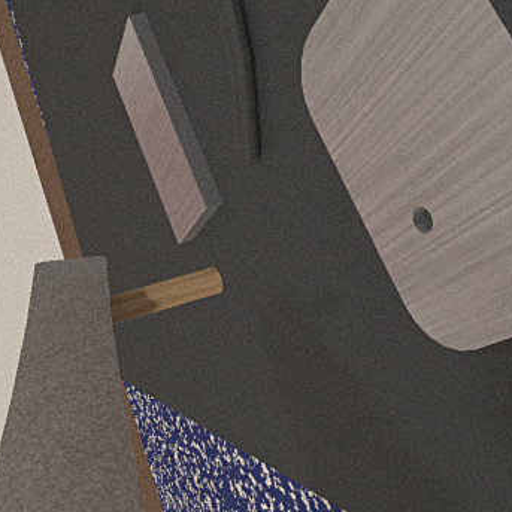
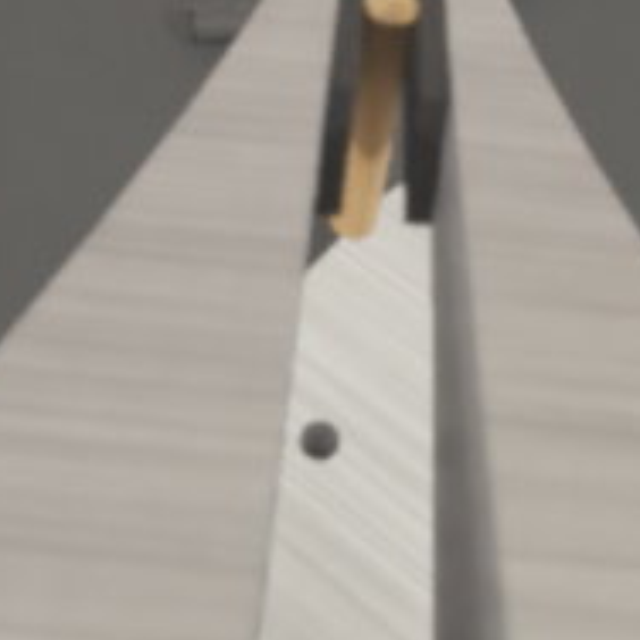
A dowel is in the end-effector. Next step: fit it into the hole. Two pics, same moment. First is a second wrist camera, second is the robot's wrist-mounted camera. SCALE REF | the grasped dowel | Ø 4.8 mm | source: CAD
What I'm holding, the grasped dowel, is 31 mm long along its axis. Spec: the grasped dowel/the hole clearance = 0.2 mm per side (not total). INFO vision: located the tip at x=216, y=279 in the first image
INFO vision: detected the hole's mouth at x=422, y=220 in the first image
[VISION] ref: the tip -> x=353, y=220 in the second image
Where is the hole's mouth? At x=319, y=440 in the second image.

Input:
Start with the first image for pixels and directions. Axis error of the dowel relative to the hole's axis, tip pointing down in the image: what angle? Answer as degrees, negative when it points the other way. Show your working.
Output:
Tip at x=216, y=279
10 mm back along its center line: x=164, y=295
If it were straight, that would be at x=164, y=295
The difference has a component of 0.6 px up in the image
At about 5.64 px/mm, that's 0.6 / 5.64 = 0.1 mm
Its rear end leans asin(0.1 / 10) = 1° that way, so its tip points down in the image
So: 1
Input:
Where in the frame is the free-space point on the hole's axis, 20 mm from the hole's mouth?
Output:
x=325, y=249
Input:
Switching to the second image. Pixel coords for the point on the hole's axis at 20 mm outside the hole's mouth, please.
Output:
x=334, y=345
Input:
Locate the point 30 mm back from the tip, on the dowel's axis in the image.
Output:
x=391, y=11
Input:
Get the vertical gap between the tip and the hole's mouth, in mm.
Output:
41.2 mm
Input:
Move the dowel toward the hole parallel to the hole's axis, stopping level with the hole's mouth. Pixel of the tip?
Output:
x=320, y=433
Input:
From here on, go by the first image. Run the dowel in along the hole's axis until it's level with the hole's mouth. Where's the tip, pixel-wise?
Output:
x=419, y=217
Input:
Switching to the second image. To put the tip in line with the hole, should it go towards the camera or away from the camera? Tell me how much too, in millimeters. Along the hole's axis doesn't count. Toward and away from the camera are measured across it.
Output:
towards, 0.8 mm
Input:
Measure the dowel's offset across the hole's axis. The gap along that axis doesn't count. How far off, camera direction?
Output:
0.8 mm too far from the camera.
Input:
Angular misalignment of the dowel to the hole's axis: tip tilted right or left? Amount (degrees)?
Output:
left, 1 degree
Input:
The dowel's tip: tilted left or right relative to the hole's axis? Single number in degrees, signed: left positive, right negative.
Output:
1
